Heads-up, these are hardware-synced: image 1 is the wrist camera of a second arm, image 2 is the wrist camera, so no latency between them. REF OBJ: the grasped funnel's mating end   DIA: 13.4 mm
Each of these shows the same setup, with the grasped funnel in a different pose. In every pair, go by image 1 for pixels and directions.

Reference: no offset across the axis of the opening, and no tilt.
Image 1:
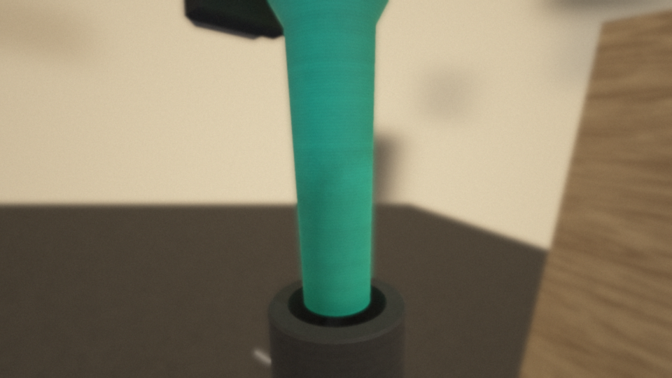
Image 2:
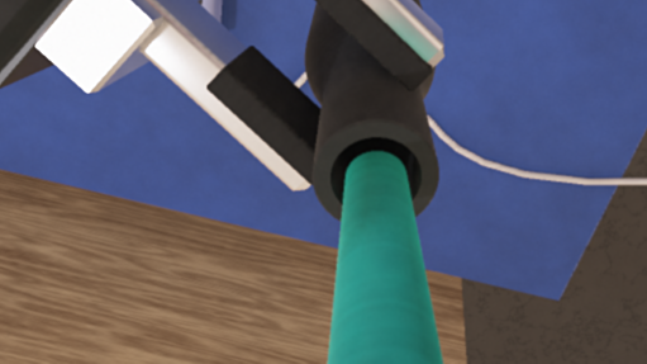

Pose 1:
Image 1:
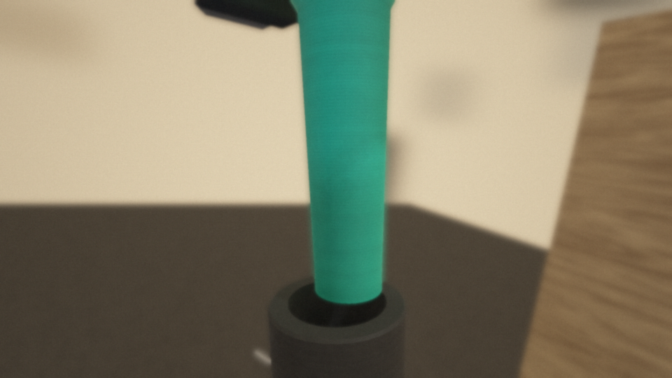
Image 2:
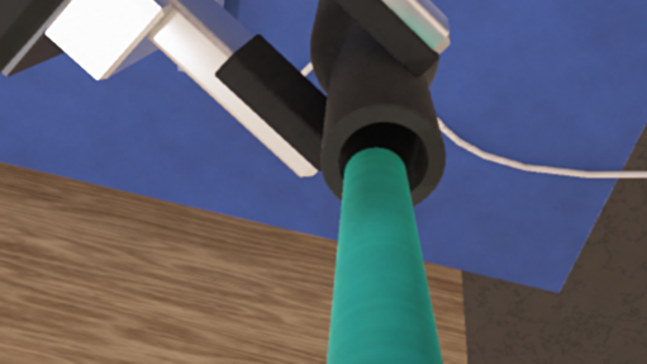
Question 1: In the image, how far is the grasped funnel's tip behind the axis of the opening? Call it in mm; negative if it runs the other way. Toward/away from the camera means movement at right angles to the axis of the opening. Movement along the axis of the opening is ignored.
-0.3
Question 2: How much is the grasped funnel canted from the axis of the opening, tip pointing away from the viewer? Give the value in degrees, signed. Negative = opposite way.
0
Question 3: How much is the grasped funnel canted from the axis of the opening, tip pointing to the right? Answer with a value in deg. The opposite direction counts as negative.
0
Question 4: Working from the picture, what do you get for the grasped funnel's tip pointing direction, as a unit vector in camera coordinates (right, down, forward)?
[0.02, 0.99, 0.14]
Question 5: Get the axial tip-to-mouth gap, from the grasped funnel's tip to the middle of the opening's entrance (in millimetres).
2.2

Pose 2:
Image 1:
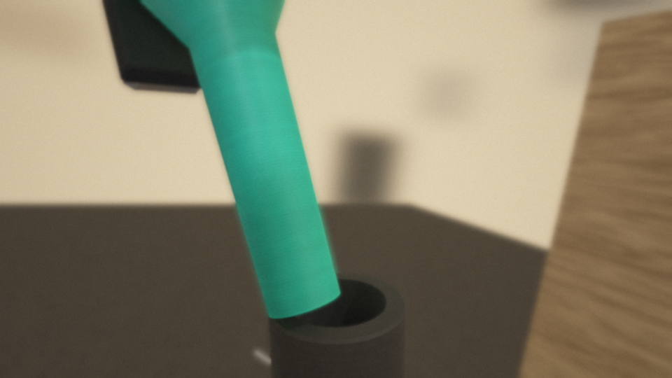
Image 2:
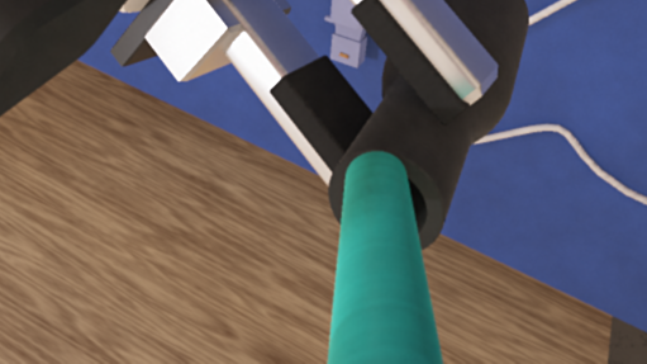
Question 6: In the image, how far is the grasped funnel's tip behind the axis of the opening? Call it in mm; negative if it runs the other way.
-5.3
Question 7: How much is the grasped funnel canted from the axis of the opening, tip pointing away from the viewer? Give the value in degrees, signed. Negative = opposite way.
-14
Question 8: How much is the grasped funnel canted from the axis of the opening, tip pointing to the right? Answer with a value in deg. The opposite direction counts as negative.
14
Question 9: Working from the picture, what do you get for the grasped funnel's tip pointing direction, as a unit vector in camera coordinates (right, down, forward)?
[0.28, 0.96, -0.08]
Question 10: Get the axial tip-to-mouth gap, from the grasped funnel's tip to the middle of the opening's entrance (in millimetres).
2.4

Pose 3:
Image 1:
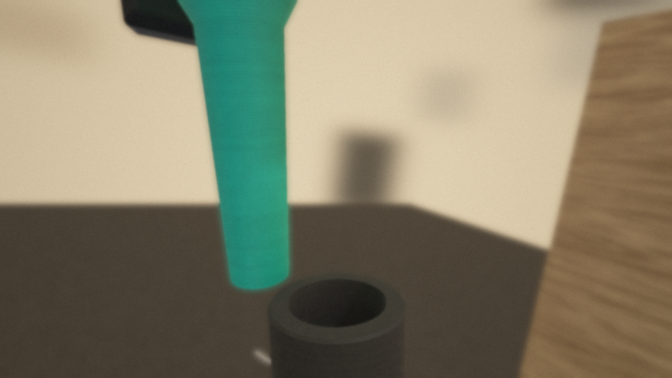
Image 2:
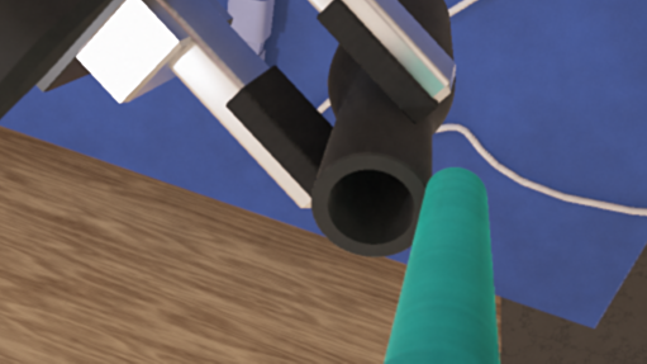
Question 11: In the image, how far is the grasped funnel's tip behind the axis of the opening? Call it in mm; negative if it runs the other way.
9.3
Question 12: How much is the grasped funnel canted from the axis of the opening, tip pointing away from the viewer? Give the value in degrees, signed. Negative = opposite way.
6
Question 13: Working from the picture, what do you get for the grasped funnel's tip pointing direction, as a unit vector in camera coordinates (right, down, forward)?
[0.01, 0.97, 0.25]
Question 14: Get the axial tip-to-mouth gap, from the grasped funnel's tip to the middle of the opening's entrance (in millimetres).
1.7

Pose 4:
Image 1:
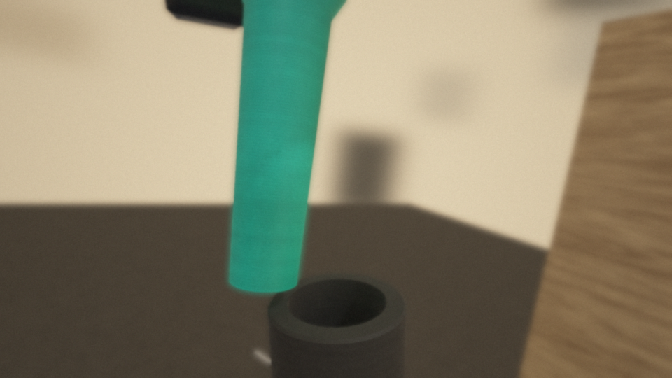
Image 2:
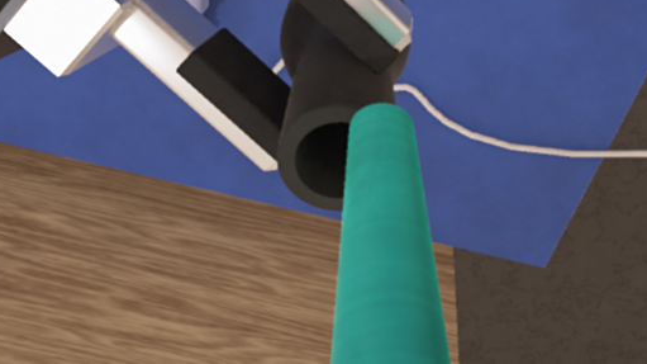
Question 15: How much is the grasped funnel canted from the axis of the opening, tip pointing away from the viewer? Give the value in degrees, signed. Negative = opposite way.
-5
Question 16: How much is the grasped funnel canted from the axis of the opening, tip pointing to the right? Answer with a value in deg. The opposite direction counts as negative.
-8
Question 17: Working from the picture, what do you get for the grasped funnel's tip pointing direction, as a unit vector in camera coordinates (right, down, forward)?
[-0.10, 0.99, 0.04]
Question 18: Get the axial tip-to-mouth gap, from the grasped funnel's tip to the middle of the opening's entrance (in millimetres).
4.1

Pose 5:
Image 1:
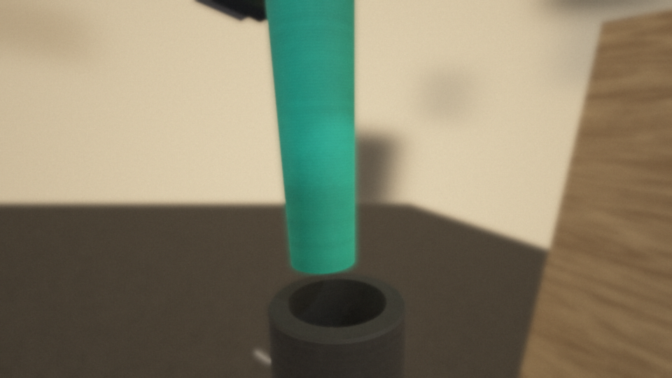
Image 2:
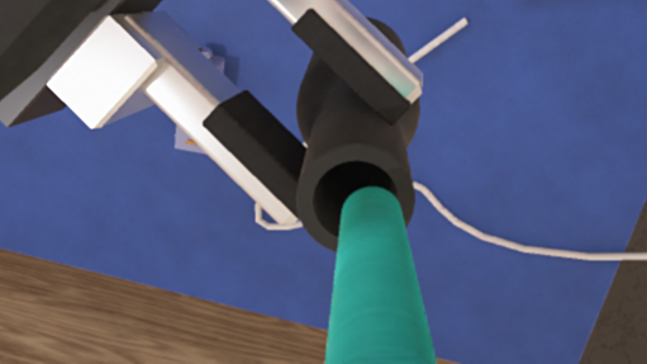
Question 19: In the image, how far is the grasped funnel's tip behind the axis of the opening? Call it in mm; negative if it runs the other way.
2.0
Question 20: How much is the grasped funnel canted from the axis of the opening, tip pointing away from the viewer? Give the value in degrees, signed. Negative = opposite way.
0
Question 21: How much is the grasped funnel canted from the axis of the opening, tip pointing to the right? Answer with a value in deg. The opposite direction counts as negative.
1
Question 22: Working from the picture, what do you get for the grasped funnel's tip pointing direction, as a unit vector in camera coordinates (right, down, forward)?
[0.04, 0.99, 0.14]
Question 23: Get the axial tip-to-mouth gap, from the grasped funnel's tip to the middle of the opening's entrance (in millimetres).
5.9
